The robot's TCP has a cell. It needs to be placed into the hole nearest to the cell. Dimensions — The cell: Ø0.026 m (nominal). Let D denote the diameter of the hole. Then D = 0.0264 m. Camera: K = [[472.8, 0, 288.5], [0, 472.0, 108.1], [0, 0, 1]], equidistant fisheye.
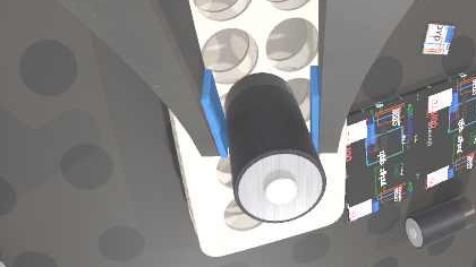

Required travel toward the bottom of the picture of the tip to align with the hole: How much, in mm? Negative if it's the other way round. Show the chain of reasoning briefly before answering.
Tip at (260, 104), hole at (229, 56)
Gap along the axis ≈ 41.6 mm
Pushed straight in, it lands at (231, 63)
Its miss has a component of 7.1 px toward the bottom of the picture
Scale that way ≈ 2.11 px/mm
Offset = 7.1 / 2.11 = 3.4 mm
=> -3.4
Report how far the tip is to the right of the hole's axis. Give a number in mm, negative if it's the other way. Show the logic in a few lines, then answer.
Tip at (260, 104), hole at (229, 56)
Gap along the axis ≈ 41.6 mm
Pushed straight in, it lands at (231, 63)
Its miss has a component of 1.3 px to the right
Scale that way ≈ 2.23 px/mm
Offset = 1.3 / 2.23 = 0.6 mm
=> 0.6
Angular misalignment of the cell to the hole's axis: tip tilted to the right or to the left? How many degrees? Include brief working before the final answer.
Tip at (260, 104)
50 mm back along its center line: (280, 189)
If it were straight, that would be at (315, 182)
The difference has a component of 33.9 px to the left
At about 3.45 px/mm, that's 33.9 / 3.45 = 9.8 mm
Its tail end leans asin(9.8 / 50) = 11° that way, so its tip points to the right
=> Right, 11 degrees
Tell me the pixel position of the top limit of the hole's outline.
(228, 28)
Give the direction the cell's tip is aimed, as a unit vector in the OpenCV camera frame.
[-0.16, -0.47, 0.87]
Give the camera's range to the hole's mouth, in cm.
20.7 cm
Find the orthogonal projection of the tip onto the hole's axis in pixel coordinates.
(258, 96)
